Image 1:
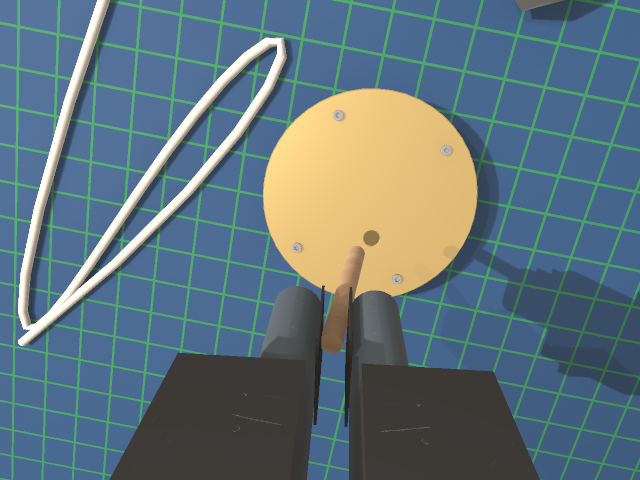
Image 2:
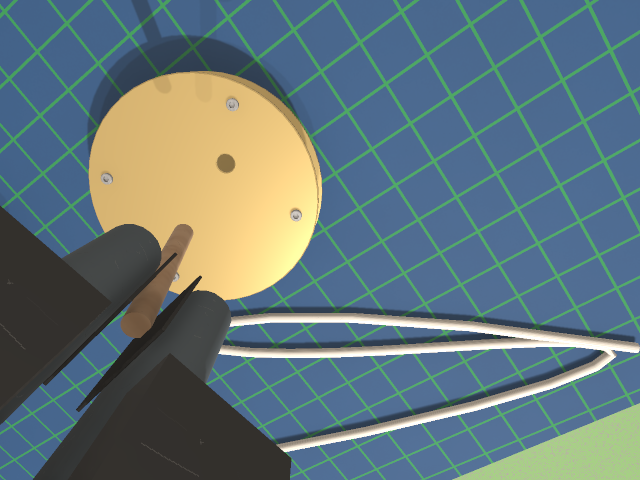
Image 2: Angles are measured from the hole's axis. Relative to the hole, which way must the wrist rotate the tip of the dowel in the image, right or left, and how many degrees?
Right, 11 degrees
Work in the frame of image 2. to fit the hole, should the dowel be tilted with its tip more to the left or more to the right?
right
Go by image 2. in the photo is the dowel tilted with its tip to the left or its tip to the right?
left
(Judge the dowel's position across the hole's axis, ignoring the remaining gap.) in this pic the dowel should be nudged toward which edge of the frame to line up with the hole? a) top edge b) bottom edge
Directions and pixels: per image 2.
a
